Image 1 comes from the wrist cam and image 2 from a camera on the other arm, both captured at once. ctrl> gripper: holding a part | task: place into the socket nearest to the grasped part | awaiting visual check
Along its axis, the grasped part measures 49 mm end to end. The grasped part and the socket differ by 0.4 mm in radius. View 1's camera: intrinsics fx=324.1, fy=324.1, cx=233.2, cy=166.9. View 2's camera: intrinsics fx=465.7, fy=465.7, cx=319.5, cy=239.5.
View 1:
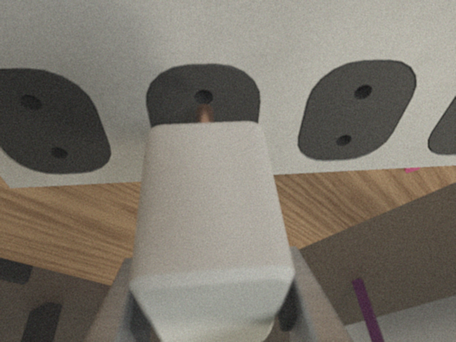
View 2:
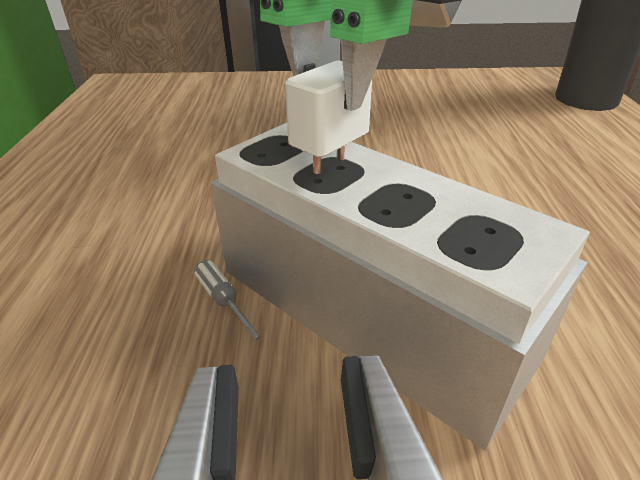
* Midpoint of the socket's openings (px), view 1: (205, 123)
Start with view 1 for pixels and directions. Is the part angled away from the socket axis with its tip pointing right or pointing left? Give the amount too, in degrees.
0 deg
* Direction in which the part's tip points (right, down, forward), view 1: [-0.09, -0.76, 0.65]
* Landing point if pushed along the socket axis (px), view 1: (205, 123)
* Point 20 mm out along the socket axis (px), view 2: (329, 140)
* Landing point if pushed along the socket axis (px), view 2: (329, 174)
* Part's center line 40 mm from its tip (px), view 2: (329, 93)
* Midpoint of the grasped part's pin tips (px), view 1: (205, 135)
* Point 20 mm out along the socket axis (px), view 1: (207, 176)
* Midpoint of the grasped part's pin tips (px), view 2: (329, 165)
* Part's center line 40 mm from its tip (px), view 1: (213, 273)
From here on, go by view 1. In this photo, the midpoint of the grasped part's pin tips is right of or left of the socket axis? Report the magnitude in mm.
0 mm
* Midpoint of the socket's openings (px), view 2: (329, 174)
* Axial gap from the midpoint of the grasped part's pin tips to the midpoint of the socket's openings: 5 mm
